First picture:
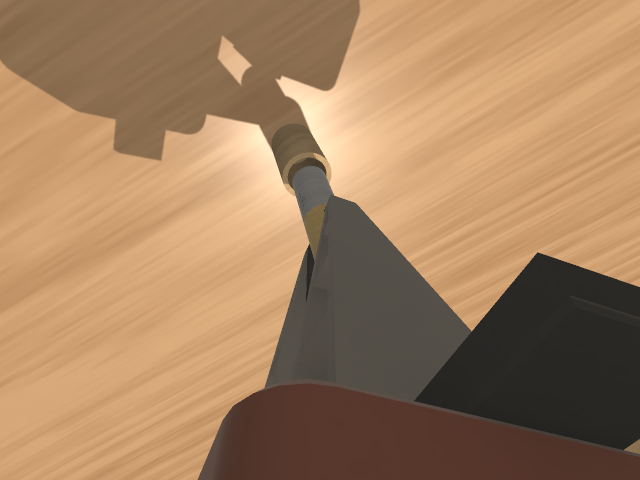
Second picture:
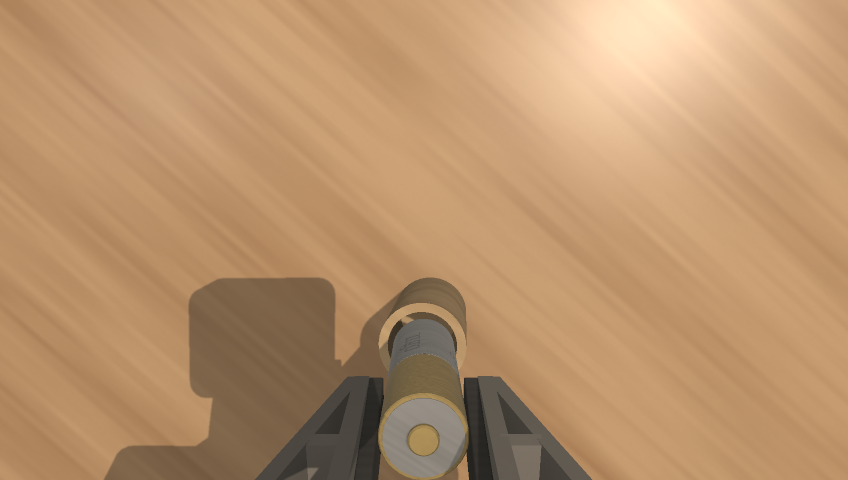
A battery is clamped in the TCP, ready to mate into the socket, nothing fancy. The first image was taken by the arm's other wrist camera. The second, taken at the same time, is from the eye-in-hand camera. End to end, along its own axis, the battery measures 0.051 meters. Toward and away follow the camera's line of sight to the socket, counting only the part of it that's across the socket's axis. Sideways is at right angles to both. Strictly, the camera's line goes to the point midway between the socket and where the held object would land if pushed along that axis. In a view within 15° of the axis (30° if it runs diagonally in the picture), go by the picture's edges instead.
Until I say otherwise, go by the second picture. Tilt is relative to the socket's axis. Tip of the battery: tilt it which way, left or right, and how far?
4° to the right

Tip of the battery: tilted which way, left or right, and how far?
4° to the left
